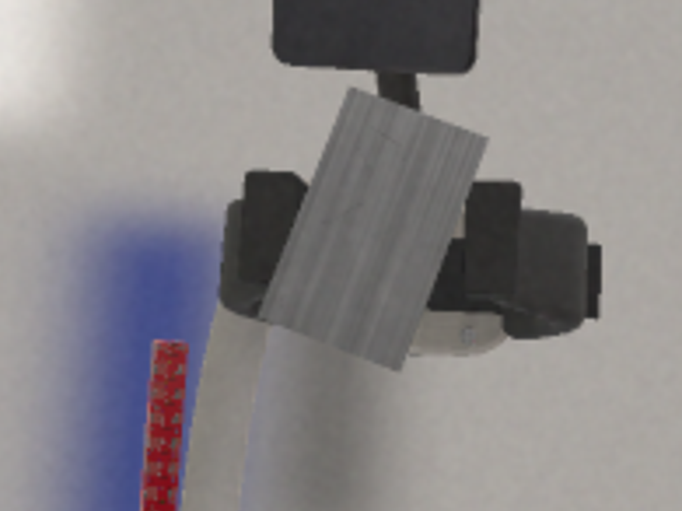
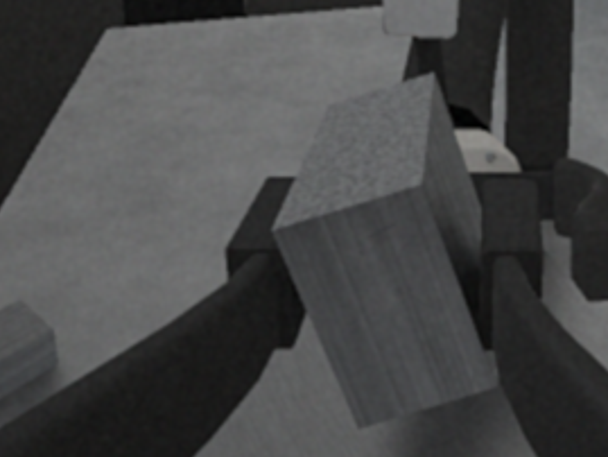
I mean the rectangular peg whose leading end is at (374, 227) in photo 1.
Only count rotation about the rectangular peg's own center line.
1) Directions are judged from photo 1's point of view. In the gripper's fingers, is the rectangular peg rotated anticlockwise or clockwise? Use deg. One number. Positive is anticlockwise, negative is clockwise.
-18
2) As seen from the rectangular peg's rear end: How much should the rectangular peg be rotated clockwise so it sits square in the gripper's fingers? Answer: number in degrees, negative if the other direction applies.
18
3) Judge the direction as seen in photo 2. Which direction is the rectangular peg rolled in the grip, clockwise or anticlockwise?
Anticlockwise
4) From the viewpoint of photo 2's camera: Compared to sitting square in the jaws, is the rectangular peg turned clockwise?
No
